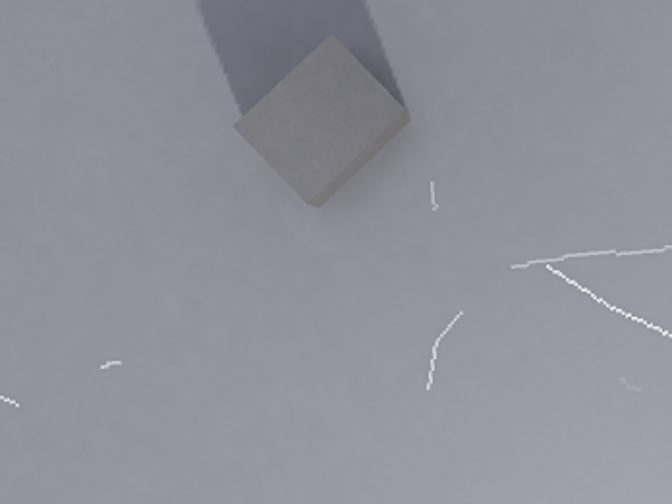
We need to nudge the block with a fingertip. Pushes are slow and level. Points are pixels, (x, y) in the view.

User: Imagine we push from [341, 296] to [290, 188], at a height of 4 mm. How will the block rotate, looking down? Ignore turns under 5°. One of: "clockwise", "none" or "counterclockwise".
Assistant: clockwise
